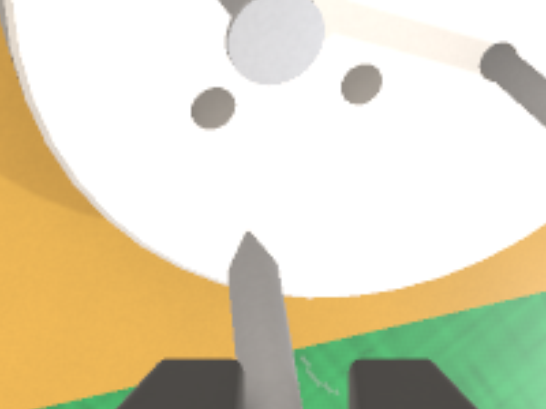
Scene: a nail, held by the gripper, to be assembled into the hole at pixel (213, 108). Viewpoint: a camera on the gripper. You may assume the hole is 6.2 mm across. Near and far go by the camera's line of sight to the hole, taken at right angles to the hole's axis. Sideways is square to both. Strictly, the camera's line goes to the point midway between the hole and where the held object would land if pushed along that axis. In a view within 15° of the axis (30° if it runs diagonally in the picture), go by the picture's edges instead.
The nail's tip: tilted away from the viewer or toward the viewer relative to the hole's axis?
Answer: away
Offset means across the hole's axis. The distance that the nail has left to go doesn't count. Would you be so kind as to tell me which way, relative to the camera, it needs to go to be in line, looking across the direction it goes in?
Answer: Away from the camera
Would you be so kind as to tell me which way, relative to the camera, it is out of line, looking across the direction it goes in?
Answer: Toward the camera
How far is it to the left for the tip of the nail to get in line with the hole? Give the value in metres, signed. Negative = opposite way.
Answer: -0.004
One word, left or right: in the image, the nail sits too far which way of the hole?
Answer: left
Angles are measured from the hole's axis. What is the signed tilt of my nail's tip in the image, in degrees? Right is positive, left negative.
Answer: 11°
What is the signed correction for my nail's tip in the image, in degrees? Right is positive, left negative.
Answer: -11°
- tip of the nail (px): (248, 233)
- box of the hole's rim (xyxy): [190, 87, 235, 129]
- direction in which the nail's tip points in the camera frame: [-0.10, -0.24, 0.97]
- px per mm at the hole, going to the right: 7.6
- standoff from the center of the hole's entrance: 0.035 m
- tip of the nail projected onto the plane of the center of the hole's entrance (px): (163, 86)
